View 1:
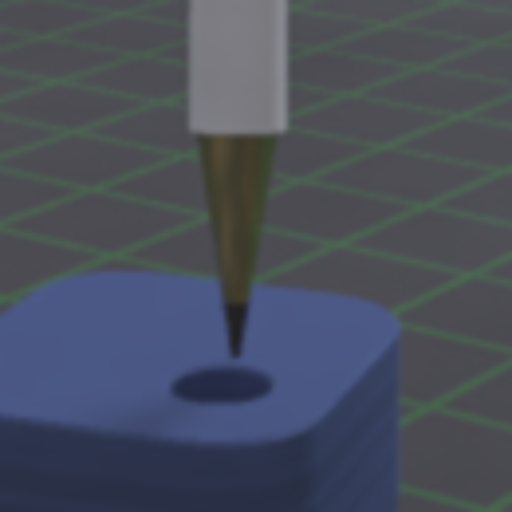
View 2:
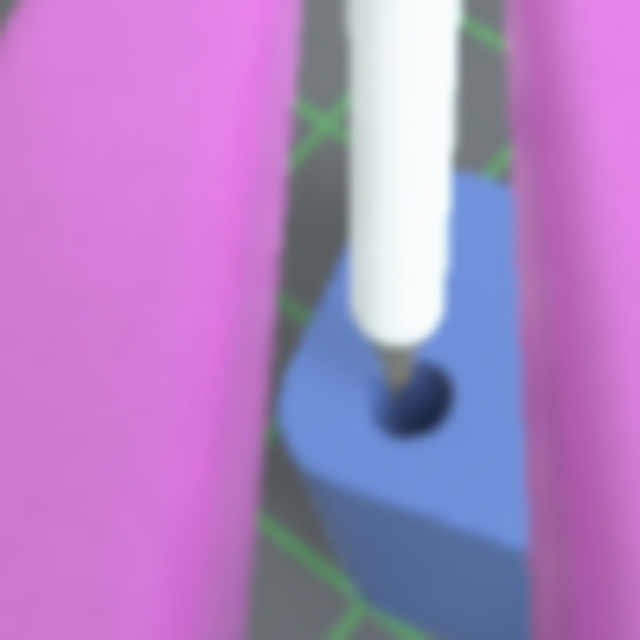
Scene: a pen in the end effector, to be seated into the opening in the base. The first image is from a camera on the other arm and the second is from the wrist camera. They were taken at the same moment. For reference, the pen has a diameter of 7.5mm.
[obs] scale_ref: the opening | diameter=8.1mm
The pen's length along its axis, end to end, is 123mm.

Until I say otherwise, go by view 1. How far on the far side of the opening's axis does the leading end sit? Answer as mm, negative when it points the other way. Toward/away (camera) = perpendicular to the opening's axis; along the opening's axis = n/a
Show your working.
View 1: leading end at (235, 357), opening at (220, 384)
View 2: leading end at (394, 397), opening at (409, 396)
Let g be the gap along the axis, d the offset away from view 1's camera, and s the offset to the right in view 1
s ≈ 1.2 mm
In view 1 it looks 2.0 mm out along the axis: 0.94 g + 0.35 d = 2.0
In view 2 it looks -1.3 mm across the axis (right is positive): 0.94 d - 0.34 s = -1.3
Solving: g = 2.5 mm, d = -0.9 mm
Answer: -0.9
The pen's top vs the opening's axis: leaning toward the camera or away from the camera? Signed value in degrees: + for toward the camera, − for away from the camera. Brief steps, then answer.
If it were straight, the pen would be seen about 70° from end-on
It's seen about 80° from end-on
Its top leans 80 - 70 = 10° away from the camera, so its leading end points toward the camera
Answer: -10
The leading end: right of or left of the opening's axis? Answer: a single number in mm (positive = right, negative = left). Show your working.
Leading end at (235, 357), opening at (220, 384)
Gap along the axis ≈ 2.5 mm
Pushed straight in, it lands at (235, 388)
Its miss has a component of 15.6 px right
Scale that way ≈ 12.8 px/mm
Offset = 15.6 / 12.8 = 1.2 mm
Answer: 1.2
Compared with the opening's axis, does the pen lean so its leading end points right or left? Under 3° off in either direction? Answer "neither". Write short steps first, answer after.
Leading end at (235, 357)
20 mm back along its center line: (237, 101)
If it were straight, that would be at (236, 109)
The difference has a component of 1.5 px right
At about 12.95 px/mm, that's 1.5 / 12.95 = 0.1 mm
Its top leans asin(0.1 / 20) = 0° that way
Answer: neither
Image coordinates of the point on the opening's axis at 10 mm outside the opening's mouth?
(220, 261)
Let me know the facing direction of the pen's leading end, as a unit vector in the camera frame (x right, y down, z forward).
[-0.01, 1.00, 0.01]
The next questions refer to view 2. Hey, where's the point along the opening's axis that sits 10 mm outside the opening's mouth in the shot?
(392, 344)
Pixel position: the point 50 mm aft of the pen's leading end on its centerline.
(401, 94)
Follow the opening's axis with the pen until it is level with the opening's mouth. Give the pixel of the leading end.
(399, 409)
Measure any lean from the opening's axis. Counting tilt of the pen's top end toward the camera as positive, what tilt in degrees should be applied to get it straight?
-4°
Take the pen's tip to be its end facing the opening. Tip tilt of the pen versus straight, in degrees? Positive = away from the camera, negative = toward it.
+4°
